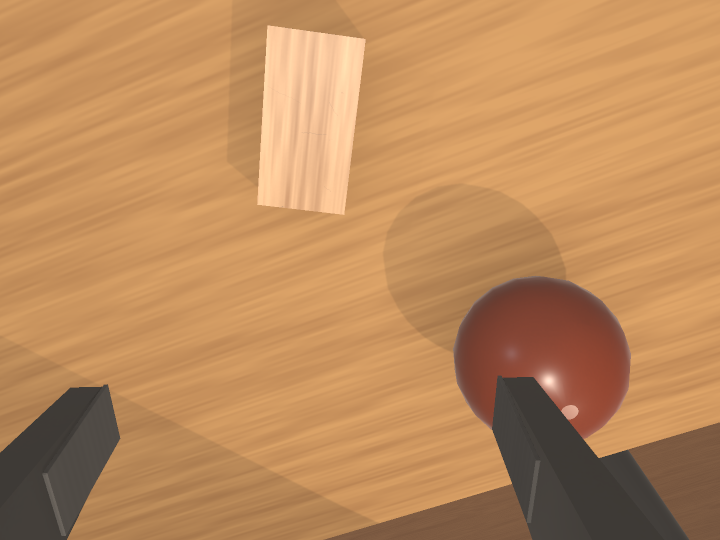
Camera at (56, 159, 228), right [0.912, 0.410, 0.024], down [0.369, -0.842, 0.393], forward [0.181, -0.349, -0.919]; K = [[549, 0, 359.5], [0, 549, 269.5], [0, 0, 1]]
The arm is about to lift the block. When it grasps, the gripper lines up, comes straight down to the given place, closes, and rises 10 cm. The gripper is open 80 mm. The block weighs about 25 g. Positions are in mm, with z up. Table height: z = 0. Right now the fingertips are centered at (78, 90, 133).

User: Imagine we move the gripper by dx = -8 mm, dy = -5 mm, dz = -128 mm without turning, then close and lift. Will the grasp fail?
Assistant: Yes
